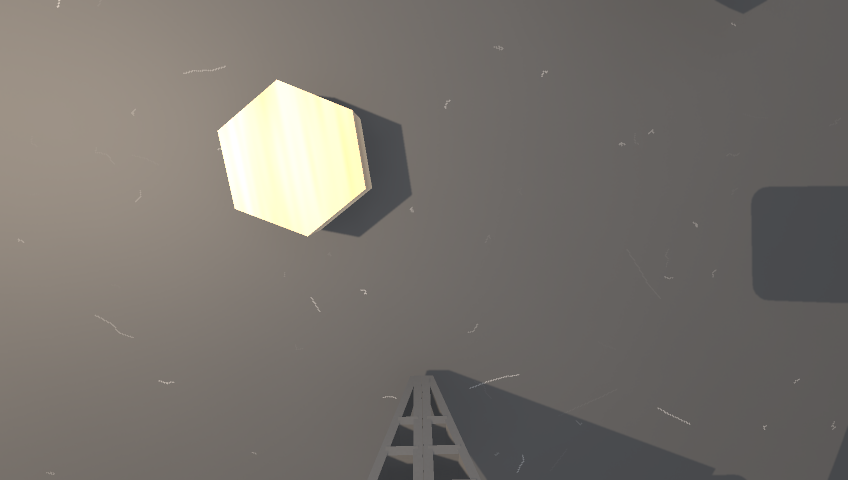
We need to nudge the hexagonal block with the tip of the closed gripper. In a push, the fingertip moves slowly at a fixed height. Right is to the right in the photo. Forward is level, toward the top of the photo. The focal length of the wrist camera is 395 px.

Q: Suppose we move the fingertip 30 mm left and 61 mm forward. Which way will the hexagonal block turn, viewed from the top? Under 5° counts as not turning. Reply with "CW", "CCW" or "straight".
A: straight
